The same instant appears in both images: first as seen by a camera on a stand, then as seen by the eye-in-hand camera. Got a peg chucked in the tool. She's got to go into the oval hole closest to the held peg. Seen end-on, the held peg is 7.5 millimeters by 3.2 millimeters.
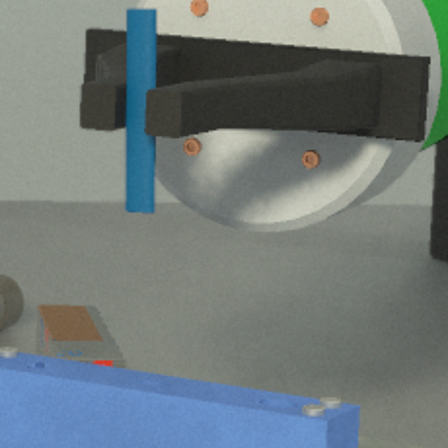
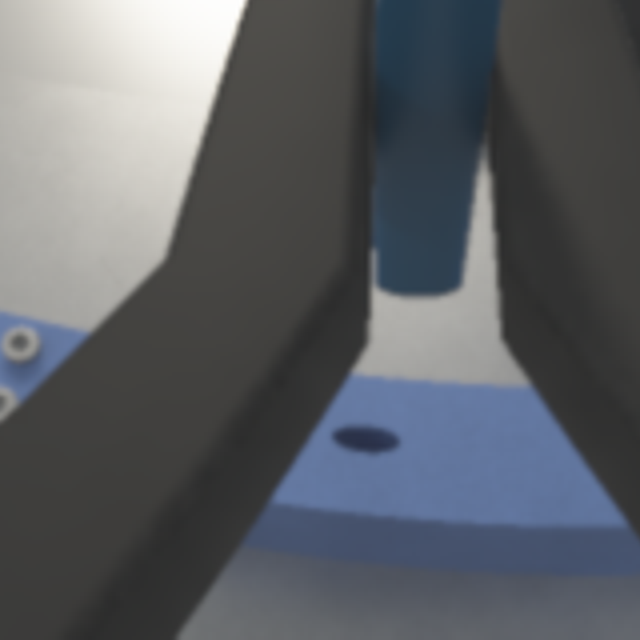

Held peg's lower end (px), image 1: (139, 211)
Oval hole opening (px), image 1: (154, 383)
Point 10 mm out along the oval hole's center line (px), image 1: (156, 342)
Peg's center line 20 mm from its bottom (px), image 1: (140, 127)
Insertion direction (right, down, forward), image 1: [-0.04, 0.99, 0.15]
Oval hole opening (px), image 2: (365, 439)
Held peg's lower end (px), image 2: (418, 283)
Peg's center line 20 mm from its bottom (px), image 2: (428, 149)
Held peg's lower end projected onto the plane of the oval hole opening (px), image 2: (420, 450)
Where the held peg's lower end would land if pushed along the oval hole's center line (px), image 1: (133, 379)
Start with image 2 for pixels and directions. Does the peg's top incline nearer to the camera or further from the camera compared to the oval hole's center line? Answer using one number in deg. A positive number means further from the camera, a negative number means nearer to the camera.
-1.6
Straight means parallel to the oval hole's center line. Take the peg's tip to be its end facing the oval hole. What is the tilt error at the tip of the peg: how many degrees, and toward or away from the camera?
1.6° away from the camera
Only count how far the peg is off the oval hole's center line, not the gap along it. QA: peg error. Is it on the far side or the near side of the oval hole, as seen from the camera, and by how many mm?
Near side, 1.9 mm
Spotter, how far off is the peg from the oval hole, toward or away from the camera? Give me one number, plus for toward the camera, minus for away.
+1.9 mm
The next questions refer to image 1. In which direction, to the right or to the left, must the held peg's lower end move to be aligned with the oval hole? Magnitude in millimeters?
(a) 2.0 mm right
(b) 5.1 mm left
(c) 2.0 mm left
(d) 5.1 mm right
d
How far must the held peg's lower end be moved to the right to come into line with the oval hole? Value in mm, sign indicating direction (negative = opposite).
5.1
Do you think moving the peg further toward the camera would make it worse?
No
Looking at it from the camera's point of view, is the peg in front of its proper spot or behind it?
behind
